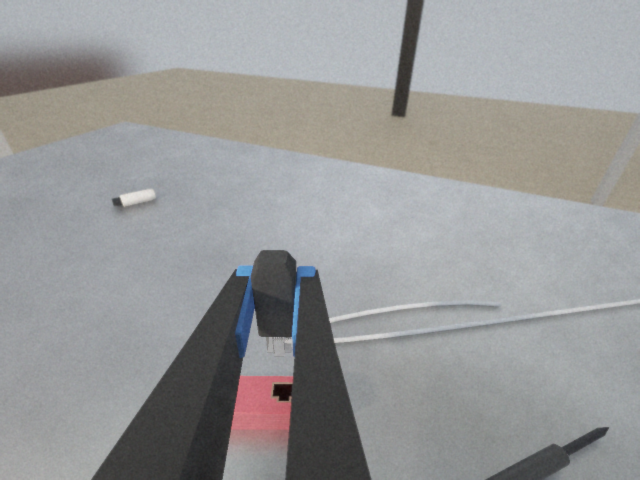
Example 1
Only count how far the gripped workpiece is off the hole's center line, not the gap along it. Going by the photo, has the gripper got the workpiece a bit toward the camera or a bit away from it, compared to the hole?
A bit away from the camera, 4 mm.
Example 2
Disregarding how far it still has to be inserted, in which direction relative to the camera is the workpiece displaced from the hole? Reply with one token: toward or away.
away
